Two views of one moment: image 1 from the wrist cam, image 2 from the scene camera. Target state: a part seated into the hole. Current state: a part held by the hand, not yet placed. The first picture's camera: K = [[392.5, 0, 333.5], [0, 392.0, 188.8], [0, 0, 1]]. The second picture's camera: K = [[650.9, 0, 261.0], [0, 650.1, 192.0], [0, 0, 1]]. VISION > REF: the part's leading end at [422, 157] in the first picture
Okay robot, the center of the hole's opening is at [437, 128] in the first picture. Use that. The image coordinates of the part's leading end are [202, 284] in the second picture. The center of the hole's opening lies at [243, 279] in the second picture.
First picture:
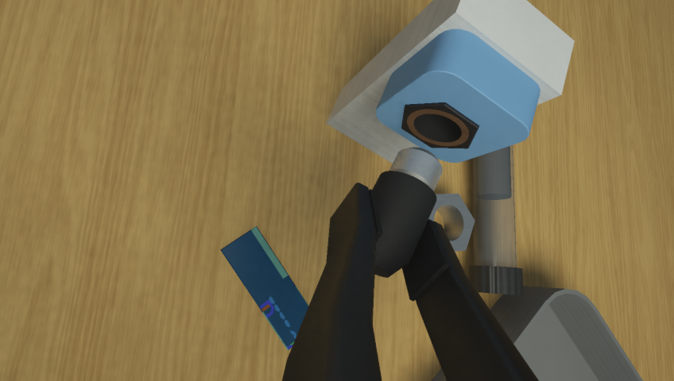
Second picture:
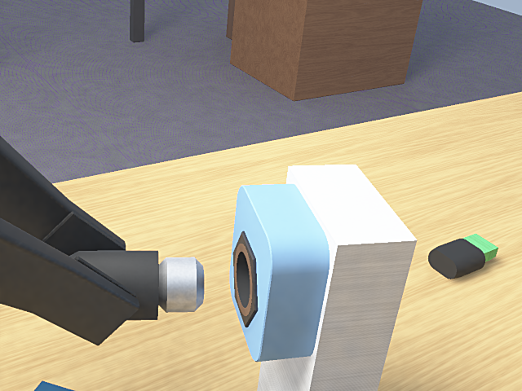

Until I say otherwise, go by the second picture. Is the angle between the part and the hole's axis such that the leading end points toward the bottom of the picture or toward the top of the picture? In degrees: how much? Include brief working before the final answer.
Leading end at [202, 284]
20 mm back along its center line: [138, 285]
If it were straight, that would be at [138, 289]
The difference has a component of 3.9 px toward the top of the picture
At about 3.25 px/mm, that's 3.9 / 3.25 = 1.2 mm
Its rear end leans asin(1.2 / 20) = 3° that way, so its leading end points toward the bottom of the picture
Answer: 3° down
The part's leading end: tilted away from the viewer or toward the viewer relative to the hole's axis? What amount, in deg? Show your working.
If it were straight, the part would be seen about 80° from end-on
It's seen about 85° from end-on
Its rear end leans 85 - 80 = 5° away from the viewer, so its leading end points toward the viewer
Answer: 5° toward
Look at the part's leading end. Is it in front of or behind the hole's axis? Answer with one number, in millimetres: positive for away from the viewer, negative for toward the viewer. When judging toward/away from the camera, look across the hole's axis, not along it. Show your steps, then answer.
The second picture: leading end at [202, 284], hole at [243, 279]
The first picture: leading end at [422, 157], hole at [437, 128]
Let g be the gap along the axis, d the offset away from the second picture's camera, and s the offset downward in the second picture
s ≈ 0.6 mm
In the second picture it looks 12.9 mm out along the axis: 0.97 g + 0.23 d = 12.9
In the first picture it looks -1.4 mm across the axis (right is positive): -0.99 d + 0.16 s = -1.4
Solving: g = 12.9 mm, d = 1.5 mm
Answer: 1.5
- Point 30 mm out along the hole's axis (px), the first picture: [411, 199]
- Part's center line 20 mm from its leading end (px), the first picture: [400, 203]
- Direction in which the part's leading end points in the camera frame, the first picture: [0.46, -0.82, 0.34]
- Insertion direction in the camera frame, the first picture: [0.38, -0.87, 0.32]
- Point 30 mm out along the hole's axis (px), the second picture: [148, 286]
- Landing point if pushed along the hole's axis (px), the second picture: [242, 281]
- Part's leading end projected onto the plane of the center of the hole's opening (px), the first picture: [433, 128]
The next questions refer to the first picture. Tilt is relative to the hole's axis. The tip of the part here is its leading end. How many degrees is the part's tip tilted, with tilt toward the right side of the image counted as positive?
5°
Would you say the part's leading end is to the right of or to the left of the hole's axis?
Left
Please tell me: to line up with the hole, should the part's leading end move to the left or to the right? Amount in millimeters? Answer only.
1.4 mm right
